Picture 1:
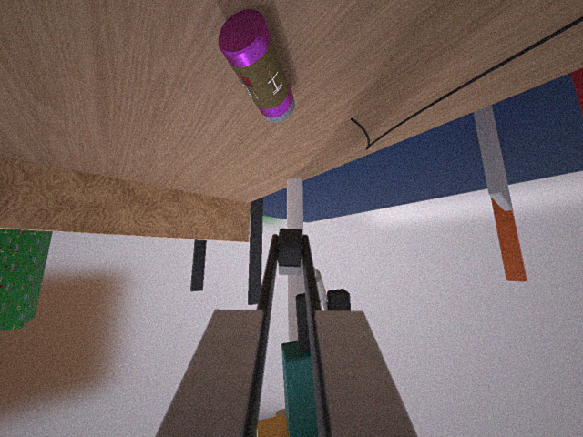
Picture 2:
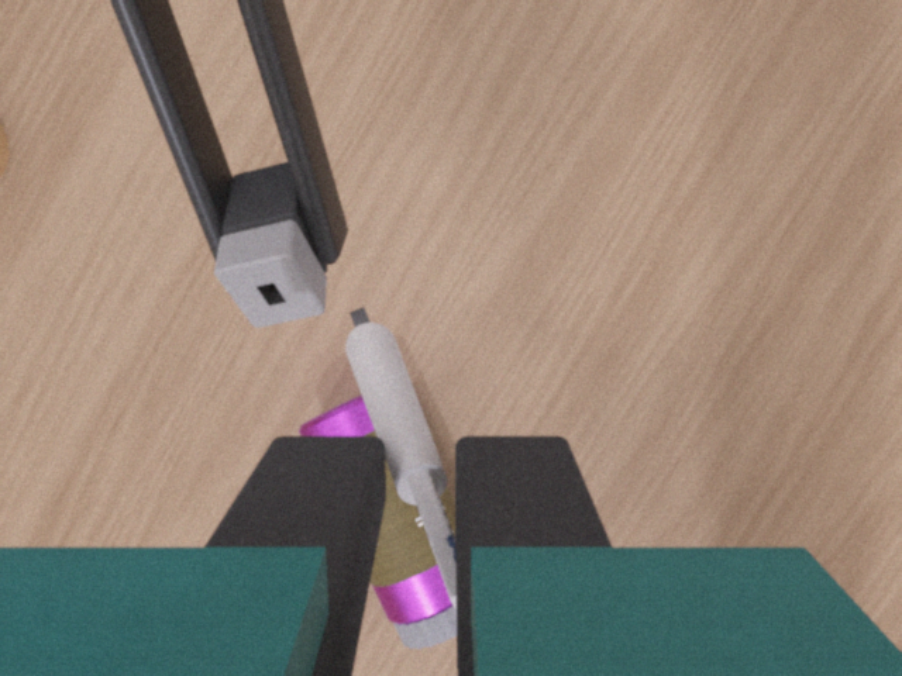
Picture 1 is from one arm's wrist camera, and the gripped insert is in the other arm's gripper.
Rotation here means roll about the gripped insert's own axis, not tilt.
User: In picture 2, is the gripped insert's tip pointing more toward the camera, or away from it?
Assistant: Away
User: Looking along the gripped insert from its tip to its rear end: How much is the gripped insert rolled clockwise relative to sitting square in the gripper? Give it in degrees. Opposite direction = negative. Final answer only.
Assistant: +11
